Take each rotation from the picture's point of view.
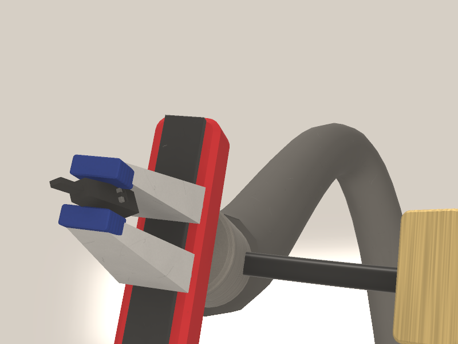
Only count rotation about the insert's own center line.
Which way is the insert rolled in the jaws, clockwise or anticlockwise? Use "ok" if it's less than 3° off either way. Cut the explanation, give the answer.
anticlockwise
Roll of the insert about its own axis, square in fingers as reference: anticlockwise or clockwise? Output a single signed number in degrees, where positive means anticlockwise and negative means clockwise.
25
